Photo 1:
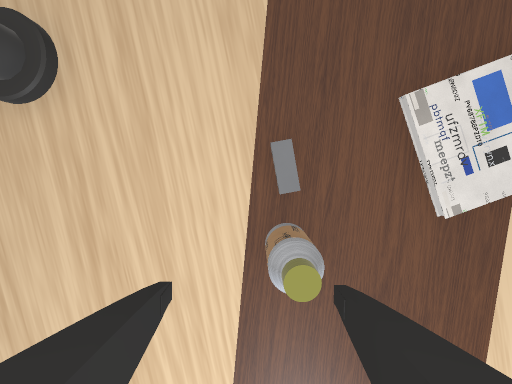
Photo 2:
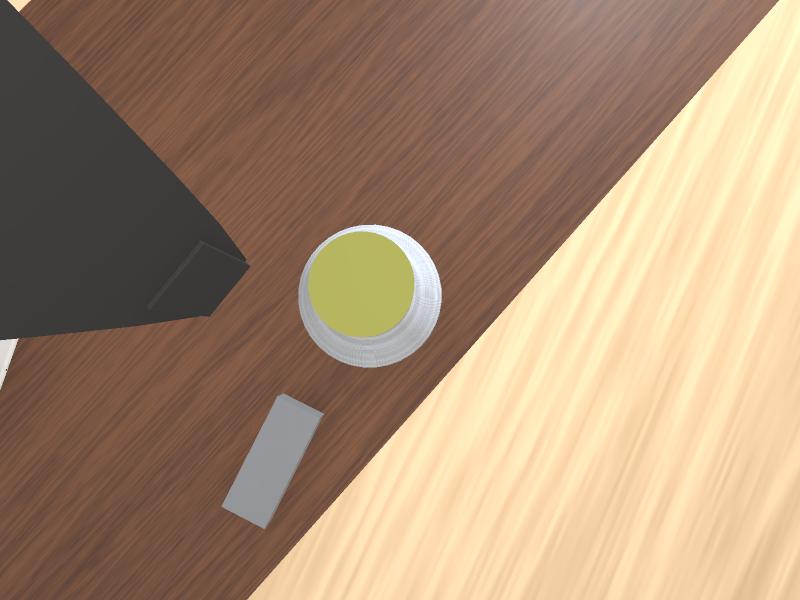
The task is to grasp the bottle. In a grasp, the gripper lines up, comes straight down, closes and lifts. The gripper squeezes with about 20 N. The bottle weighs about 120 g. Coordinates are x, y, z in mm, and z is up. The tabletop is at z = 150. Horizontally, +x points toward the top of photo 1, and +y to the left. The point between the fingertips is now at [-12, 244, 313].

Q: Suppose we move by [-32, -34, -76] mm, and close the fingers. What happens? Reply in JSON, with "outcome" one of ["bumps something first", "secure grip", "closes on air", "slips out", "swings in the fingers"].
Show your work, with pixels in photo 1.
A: Open fingertips: [241, 289] and [349, 291]
Their height above the table: 86 mm
Way in: clear.
The fingers overlap it by 25 mm from their tips.
They meet a corner or a slope.
That's too steep for friction to hold.
Answer: {"outcome": "slips out"}
